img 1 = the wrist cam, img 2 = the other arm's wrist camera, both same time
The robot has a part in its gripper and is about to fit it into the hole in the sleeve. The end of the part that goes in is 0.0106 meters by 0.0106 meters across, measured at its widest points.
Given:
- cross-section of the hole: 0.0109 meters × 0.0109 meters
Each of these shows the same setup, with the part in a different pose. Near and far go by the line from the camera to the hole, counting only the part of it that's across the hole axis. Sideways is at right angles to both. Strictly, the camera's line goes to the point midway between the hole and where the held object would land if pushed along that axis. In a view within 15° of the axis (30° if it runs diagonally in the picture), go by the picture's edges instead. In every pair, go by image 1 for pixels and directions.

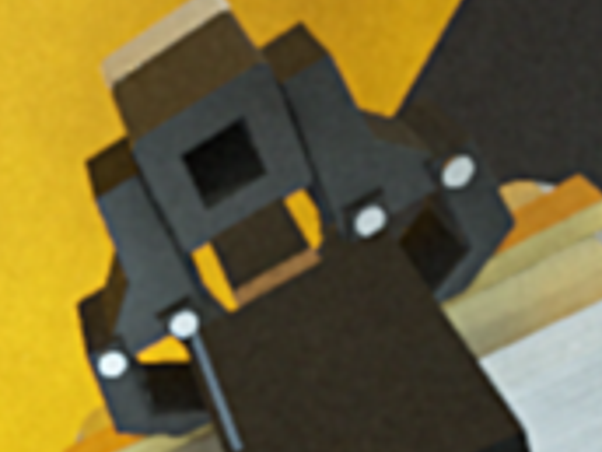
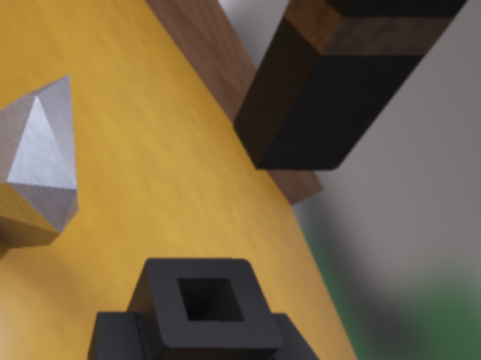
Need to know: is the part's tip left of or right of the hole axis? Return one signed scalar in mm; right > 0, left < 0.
-1.1
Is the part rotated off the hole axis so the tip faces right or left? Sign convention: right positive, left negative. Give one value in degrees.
0
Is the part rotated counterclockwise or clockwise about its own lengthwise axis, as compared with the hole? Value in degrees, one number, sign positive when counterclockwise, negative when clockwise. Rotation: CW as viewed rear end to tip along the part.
1

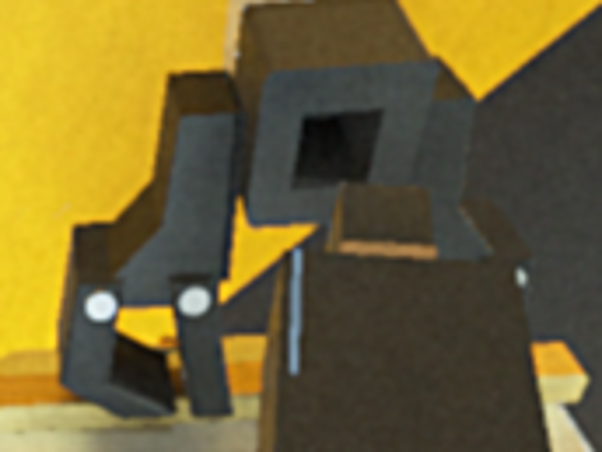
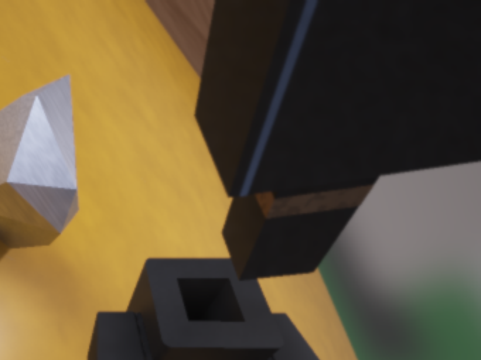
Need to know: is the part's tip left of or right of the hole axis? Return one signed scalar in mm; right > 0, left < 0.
1.0
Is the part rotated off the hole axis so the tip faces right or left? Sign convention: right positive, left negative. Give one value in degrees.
10
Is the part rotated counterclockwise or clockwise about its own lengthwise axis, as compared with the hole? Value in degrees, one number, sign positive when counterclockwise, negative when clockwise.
0

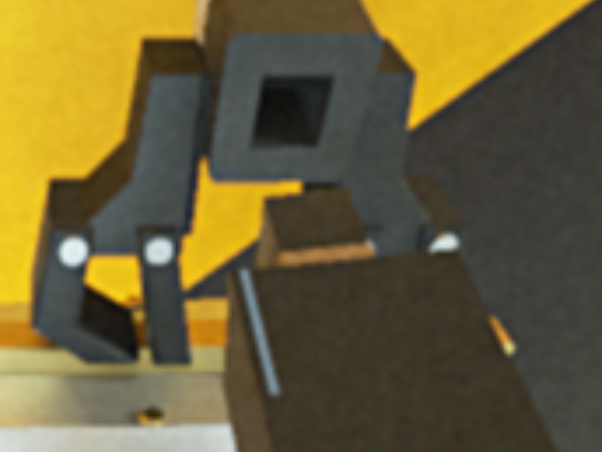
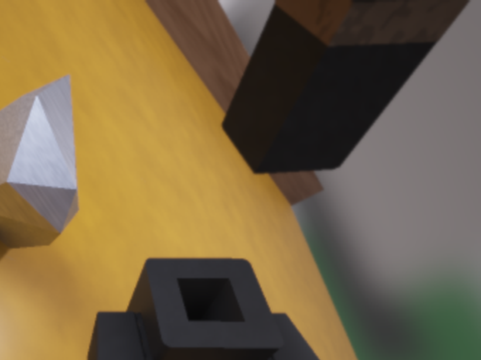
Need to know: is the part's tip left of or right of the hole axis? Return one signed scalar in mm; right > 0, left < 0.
-3.9
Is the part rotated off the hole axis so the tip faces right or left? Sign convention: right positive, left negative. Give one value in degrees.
0
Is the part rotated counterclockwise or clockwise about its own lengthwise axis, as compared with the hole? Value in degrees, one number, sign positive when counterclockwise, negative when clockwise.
6

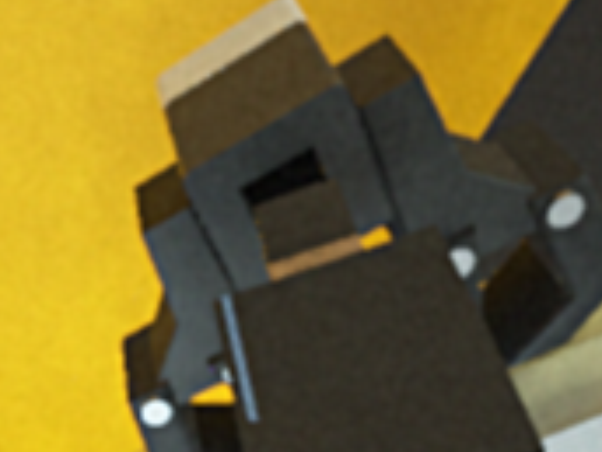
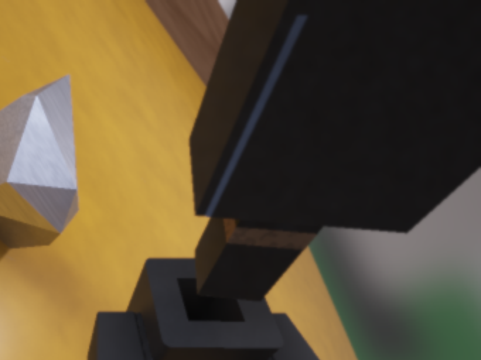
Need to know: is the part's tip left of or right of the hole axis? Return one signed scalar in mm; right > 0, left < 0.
0.0
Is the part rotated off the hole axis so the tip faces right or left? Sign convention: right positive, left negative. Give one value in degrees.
3
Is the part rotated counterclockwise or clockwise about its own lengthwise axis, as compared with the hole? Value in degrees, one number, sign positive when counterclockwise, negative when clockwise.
-10

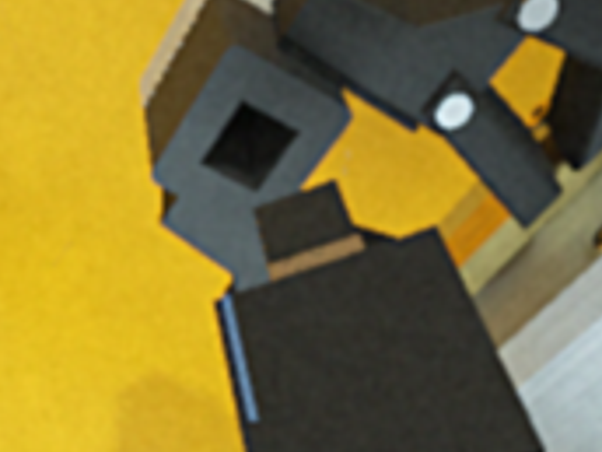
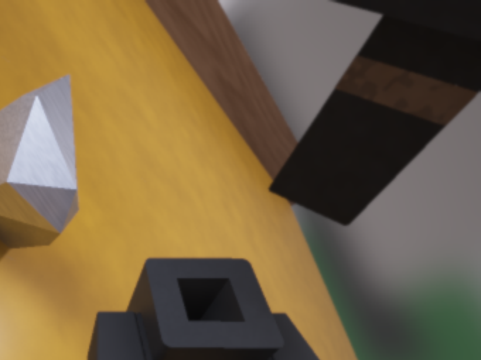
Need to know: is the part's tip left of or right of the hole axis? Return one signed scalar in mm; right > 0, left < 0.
3.8
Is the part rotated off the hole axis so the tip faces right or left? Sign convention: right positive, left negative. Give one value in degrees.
-1

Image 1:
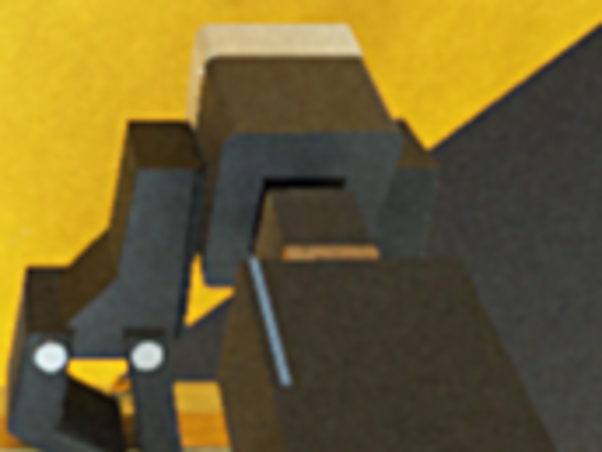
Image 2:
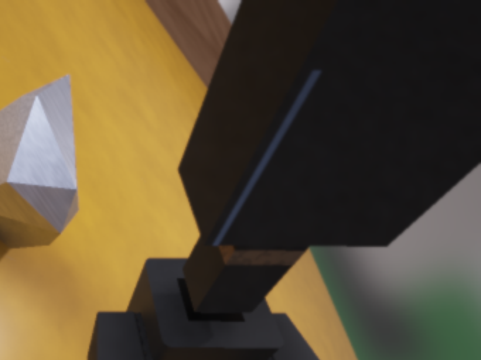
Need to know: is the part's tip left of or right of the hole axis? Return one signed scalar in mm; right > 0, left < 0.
0.0
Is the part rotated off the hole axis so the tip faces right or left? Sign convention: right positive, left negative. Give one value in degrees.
0
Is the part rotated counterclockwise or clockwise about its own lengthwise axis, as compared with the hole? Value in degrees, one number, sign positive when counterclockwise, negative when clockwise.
0
